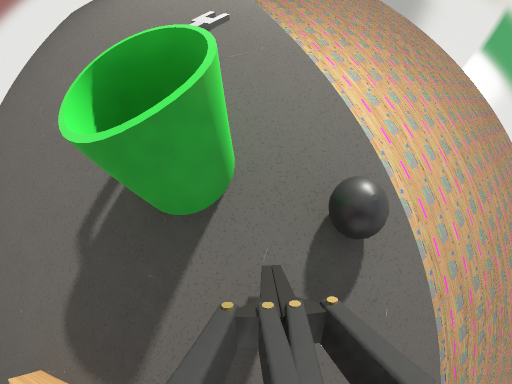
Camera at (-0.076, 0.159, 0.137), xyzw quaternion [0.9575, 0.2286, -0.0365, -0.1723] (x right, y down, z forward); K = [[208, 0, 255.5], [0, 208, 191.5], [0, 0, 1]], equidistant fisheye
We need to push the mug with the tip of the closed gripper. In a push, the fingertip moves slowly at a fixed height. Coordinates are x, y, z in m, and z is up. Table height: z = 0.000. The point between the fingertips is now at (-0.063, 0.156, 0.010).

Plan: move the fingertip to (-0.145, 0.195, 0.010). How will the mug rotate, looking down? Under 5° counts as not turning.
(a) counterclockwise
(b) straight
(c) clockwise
b
